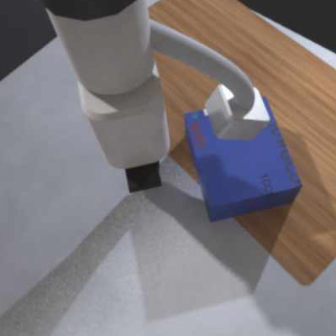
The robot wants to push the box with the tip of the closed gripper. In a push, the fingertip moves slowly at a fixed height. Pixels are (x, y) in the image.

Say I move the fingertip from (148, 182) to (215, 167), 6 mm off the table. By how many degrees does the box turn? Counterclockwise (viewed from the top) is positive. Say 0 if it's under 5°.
0
